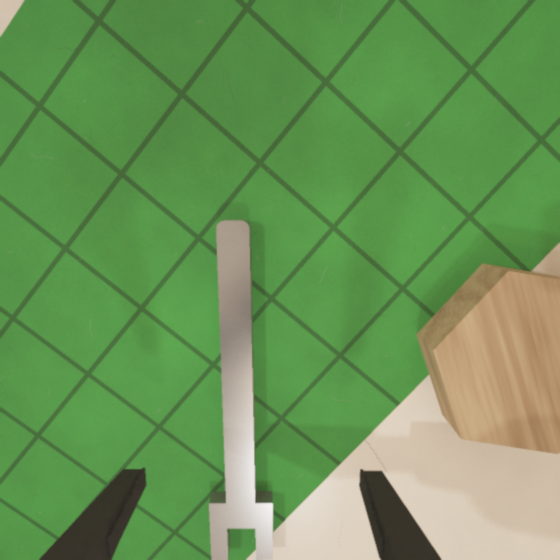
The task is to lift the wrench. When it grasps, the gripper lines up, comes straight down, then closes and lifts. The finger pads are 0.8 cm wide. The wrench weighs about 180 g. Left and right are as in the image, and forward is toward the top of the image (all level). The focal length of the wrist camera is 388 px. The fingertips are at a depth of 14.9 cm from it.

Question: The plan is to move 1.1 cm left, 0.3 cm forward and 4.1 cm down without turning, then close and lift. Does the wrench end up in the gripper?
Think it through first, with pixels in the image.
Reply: Open fingertips: (151, 413) and (319, 414)
Their height above the table: 0.3 cm
Way in: clear.
The fingers overlap it by 0.6 cm from their tips.
Width at the pads: 1.3 cm
Once gripped, the pads press on it head-on.
Weight: about 180 g
Center of mass: (239, 415), 0.0 cm horizontally from the middle of where it's gripped
The pads can hold that.
Answer: Yes.

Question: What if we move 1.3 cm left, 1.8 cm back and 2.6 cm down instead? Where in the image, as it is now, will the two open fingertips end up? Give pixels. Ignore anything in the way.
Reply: (139, 471) and (317, 472)

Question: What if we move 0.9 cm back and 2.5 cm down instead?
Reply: (166, 456) and (347, 457)

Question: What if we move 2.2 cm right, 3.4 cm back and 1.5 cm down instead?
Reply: (213, 520) and (400, 521)

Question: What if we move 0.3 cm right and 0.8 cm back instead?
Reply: (155, 494) and (366, 495)

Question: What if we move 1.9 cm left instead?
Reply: (96, 476) and (309, 477)
